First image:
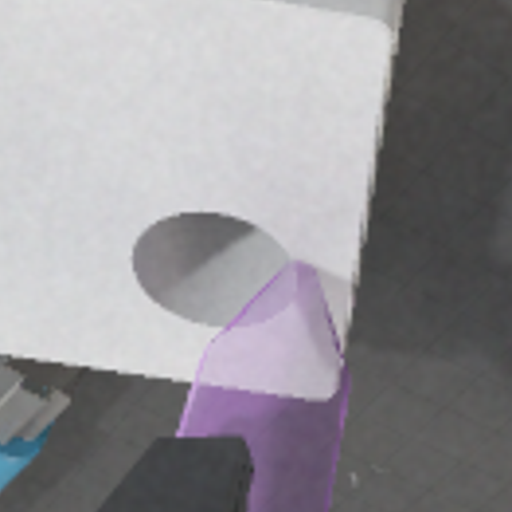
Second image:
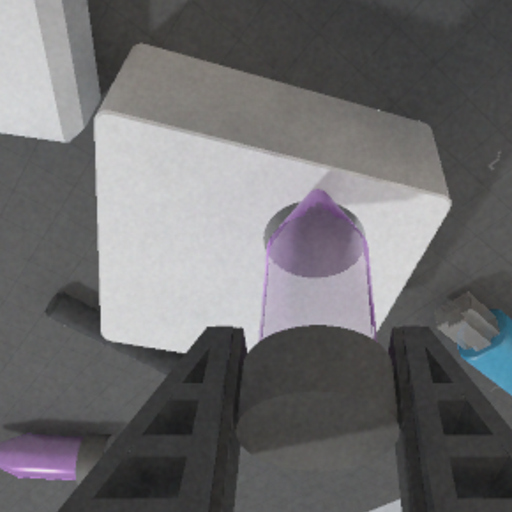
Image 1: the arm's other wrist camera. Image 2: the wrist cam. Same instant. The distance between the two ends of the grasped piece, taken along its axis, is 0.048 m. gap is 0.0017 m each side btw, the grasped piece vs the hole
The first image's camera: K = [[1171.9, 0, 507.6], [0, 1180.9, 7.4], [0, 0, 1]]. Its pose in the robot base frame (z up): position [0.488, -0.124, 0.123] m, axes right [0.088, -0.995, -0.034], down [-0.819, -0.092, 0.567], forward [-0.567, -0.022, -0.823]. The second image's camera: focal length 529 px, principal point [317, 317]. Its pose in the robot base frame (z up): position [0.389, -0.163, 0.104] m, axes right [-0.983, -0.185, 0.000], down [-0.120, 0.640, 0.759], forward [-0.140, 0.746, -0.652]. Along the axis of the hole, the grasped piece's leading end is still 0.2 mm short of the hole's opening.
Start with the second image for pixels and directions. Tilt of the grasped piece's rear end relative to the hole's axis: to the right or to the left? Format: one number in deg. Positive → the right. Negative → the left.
0
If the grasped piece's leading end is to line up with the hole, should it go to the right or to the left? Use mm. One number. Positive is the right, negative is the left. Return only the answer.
-0.6
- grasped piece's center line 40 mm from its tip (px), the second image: [317, 380]
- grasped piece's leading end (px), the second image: [317, 198]
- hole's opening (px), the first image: [214, 272]
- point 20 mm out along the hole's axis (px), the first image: [170, 410]
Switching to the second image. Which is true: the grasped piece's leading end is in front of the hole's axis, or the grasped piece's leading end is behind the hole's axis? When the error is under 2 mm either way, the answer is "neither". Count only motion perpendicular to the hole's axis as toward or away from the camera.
in front
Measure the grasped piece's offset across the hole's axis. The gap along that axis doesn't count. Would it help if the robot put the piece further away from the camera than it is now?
Yes
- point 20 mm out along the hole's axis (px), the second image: [314, 318]
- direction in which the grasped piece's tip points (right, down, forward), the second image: [0.00, -0.76, 0.65]
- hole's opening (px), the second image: [314, 241]
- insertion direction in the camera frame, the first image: [0.03, -0.57, 0.82]
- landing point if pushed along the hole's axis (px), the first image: [299, 272]
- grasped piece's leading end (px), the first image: [299, 272]
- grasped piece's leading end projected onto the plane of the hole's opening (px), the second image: [317, 198]
